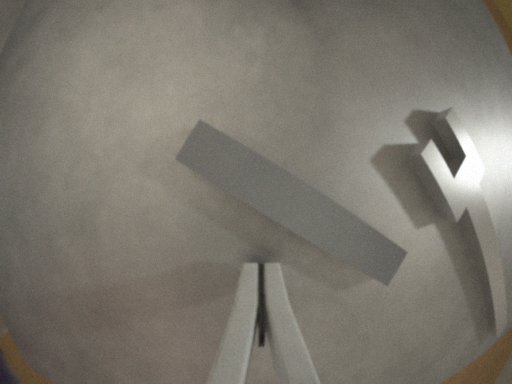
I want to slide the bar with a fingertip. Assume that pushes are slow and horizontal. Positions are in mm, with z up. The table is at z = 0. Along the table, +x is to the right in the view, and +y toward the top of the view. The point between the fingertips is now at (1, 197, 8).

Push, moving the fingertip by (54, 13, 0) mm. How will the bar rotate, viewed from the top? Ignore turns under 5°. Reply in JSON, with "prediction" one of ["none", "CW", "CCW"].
{"prediction": "CCW"}
